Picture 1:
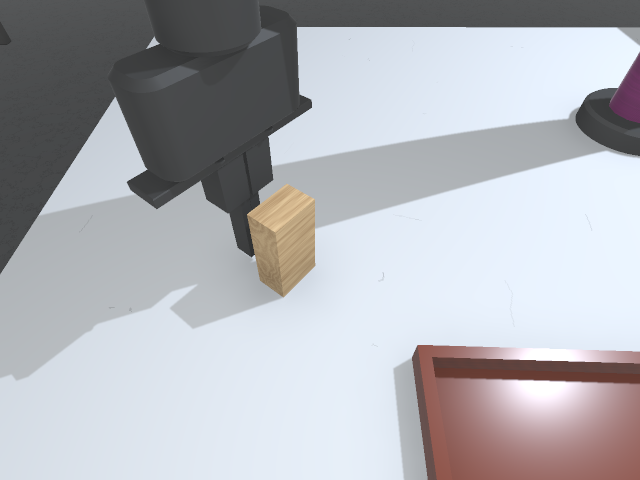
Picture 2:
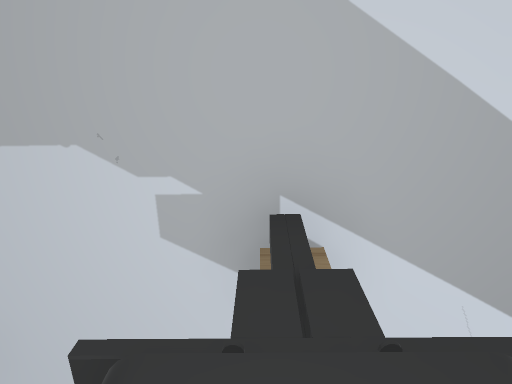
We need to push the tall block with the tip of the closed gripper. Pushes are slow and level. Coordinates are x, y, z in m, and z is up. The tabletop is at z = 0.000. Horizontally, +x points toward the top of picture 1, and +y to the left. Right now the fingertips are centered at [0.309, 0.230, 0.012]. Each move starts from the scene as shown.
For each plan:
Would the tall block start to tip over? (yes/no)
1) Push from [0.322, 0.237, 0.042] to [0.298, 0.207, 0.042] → yes
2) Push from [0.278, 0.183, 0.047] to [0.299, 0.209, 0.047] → yes
